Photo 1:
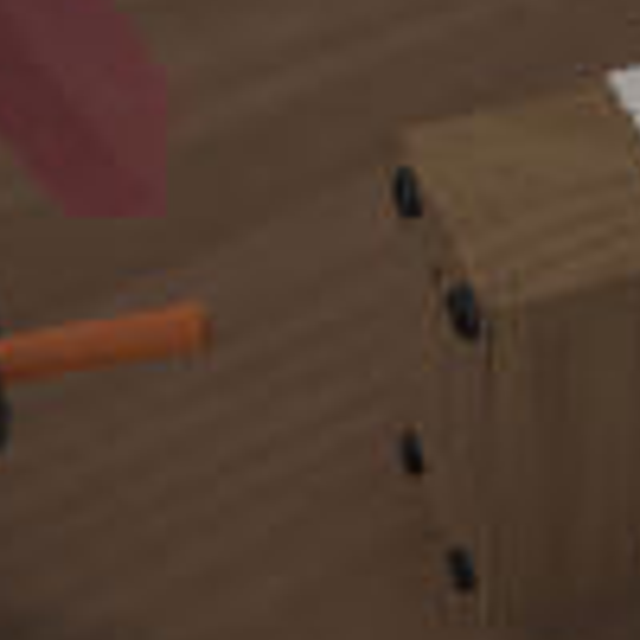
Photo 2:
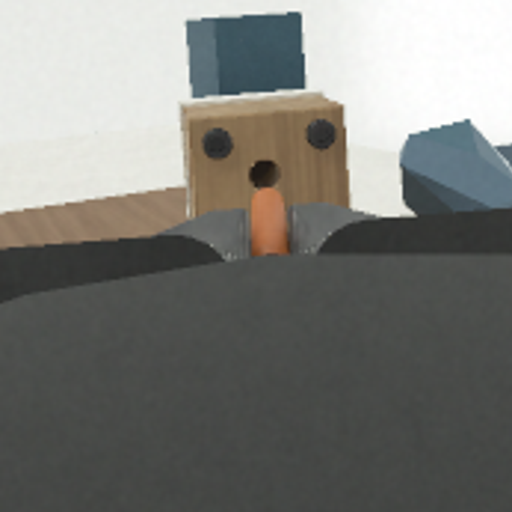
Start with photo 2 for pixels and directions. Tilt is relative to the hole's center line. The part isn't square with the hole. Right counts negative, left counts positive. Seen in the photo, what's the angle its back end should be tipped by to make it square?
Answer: -6°

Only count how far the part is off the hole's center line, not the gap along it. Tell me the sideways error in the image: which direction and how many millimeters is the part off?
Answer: Left, 2.9 mm

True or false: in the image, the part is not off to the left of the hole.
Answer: False
